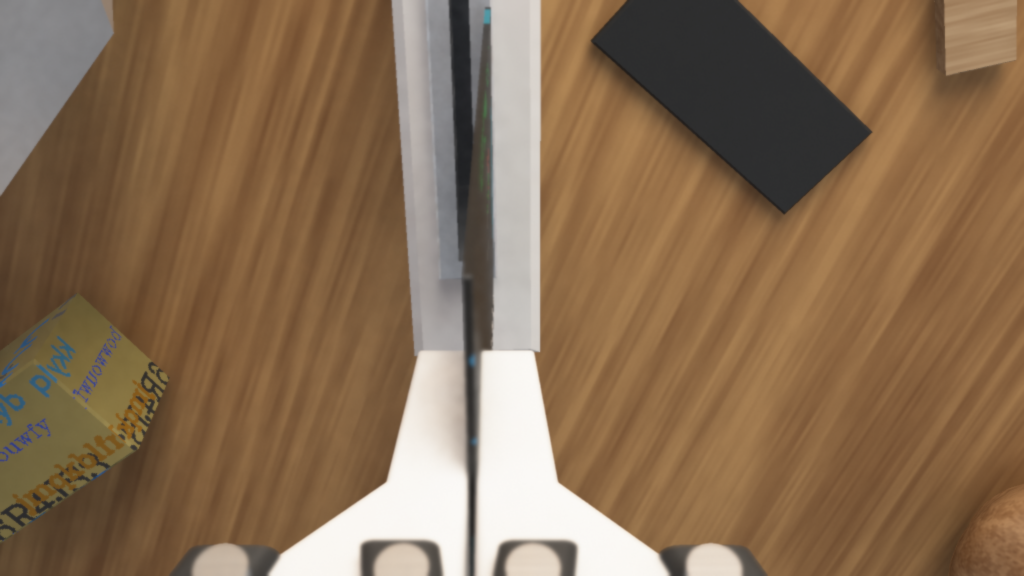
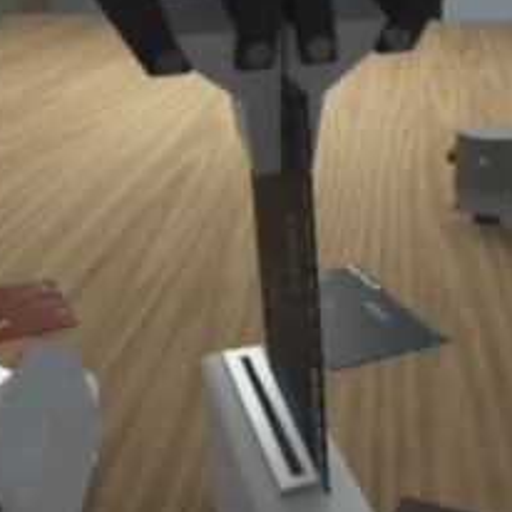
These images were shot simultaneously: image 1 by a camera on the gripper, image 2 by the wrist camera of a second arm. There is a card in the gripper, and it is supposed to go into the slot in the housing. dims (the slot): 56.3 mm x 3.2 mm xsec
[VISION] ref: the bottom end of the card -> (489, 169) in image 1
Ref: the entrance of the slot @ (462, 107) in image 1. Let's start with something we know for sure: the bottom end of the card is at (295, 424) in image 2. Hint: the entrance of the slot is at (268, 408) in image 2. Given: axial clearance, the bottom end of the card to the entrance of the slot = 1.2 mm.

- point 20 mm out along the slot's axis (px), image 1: (463, 151)
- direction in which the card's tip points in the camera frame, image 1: [0.00, -0.49, 0.87]
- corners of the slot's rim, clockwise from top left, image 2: (237, 356), (249, 354), (305, 474), (291, 477)
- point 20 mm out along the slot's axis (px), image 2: (265, 337)
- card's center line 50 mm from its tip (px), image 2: (281, 232)
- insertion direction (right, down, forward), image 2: [-0.01, 0.90, 0.43]
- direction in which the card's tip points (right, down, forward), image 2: [0.03, 0.89, 0.46]
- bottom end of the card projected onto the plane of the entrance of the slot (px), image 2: (295, 428)
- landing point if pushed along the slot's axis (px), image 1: (489, 166)
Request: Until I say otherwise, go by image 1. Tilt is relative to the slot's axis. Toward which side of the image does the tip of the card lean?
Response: Right
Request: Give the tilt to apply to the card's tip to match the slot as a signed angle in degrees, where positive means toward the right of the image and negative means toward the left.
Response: -3°
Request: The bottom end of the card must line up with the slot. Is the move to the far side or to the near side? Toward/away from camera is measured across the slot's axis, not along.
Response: near side
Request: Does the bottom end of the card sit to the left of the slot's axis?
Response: no
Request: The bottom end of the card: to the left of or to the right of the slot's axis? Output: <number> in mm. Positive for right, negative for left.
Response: 4.0
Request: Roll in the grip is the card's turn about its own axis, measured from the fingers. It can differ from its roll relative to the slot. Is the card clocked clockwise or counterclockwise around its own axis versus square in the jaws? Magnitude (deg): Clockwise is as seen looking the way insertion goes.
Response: 0 degrees
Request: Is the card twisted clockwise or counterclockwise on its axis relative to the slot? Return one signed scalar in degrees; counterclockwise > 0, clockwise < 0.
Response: -1
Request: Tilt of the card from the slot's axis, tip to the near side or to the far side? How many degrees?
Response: near side, 1 degree
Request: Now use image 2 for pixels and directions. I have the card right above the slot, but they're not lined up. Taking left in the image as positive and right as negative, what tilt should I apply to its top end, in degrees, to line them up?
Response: -2°
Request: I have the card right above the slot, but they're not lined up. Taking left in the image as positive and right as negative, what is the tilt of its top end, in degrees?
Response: 2°
